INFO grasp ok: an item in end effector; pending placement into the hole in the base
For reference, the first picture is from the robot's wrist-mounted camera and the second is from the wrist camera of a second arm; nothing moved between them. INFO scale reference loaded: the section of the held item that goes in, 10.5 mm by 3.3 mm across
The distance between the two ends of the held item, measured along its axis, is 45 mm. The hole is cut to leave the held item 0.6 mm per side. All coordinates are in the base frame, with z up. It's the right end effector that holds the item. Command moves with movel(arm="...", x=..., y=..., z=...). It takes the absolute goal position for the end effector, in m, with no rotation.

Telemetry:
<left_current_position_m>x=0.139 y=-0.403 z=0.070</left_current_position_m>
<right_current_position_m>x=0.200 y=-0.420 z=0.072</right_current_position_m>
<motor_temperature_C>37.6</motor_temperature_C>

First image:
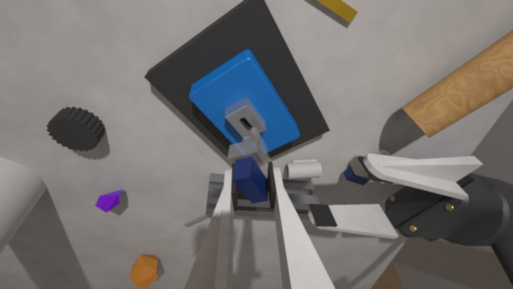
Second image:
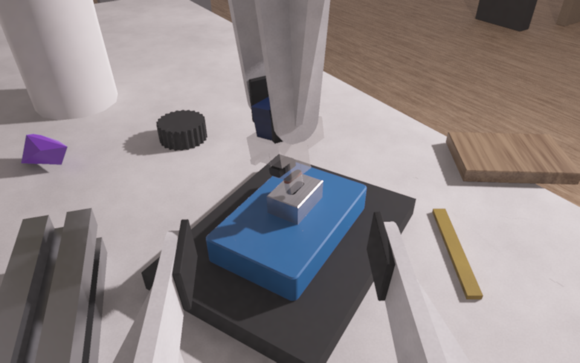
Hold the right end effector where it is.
movel(arm="right", x=0.200, y=-0.420, z=0.072)

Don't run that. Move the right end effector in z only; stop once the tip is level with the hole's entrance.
movel(arm="right", x=0.200, y=-0.420, z=0.067)
